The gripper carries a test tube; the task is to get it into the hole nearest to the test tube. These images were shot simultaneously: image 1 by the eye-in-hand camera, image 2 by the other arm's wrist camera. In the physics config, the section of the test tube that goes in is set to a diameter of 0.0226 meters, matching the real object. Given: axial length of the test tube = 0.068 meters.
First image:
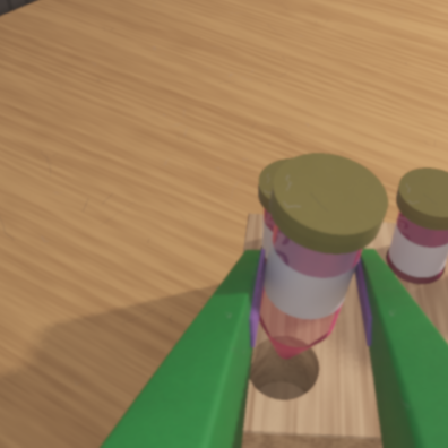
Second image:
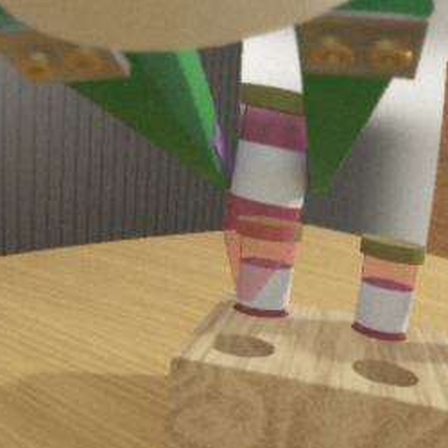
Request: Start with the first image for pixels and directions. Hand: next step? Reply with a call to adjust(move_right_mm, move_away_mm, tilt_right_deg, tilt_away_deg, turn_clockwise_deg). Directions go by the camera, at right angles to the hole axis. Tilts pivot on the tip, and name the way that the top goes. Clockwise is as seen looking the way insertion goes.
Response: adjust(-0.3, 5.7, -6, 1, 0)
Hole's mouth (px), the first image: [283, 366]
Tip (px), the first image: [285, 350]
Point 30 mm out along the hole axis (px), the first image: [288, 311]
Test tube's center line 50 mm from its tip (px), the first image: [316, 243]
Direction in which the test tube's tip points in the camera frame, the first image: [-0.19, 0.74, 0.65]
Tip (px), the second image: [244, 298]
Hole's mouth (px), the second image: [241, 345]
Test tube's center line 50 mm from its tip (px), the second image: [275, 148]
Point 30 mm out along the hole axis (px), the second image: [250, 260]
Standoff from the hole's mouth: 18.1 mm
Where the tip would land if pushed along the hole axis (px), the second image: [238, 350]
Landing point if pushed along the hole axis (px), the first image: [283, 382]
